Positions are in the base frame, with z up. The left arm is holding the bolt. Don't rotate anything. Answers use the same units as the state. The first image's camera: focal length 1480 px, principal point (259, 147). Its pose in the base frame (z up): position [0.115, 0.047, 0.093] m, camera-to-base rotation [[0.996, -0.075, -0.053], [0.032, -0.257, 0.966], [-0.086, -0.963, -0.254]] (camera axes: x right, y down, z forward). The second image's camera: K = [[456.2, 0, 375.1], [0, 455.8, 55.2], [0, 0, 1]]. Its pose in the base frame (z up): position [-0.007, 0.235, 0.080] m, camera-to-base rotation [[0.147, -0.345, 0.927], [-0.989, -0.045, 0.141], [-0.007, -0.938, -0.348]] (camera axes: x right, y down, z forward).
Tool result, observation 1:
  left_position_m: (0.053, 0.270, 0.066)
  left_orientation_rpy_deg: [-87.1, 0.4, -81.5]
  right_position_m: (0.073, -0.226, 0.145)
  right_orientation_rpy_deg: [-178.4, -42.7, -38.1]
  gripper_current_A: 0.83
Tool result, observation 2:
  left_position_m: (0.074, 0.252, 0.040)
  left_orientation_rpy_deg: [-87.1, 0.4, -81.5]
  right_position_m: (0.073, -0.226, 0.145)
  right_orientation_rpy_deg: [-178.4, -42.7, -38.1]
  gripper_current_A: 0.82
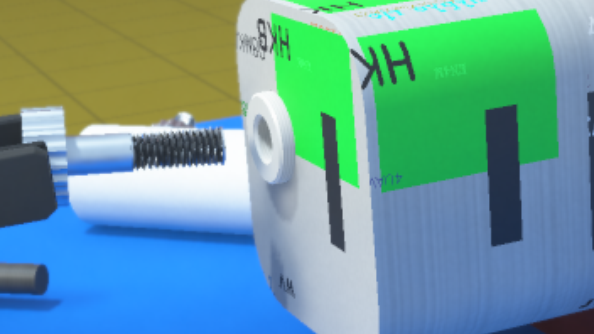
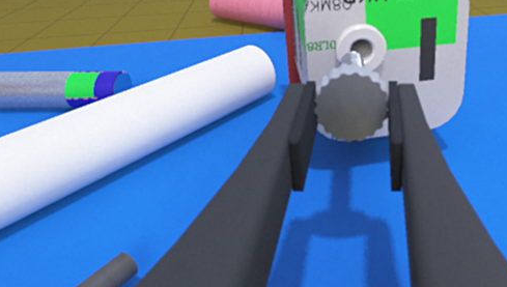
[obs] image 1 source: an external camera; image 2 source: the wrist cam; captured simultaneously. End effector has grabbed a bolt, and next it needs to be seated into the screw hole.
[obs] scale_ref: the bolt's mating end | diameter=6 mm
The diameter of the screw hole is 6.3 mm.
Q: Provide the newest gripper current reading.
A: 0.82 A
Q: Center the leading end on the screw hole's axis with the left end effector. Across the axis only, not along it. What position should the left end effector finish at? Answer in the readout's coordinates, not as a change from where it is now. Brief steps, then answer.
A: Now at (0.074, 0.252, 0.040)
Move by (0.001, -0.003, 0.001)
x: 0.074 + 0.001 = 0.075
y: 0.252 - 0.003 = 0.249
z: 0.040 + 0.001 = 0.041
Answer: (0.075, 0.249, 0.041)
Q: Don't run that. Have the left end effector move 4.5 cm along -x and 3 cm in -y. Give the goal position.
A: (0.029, 0.222, 0.040)
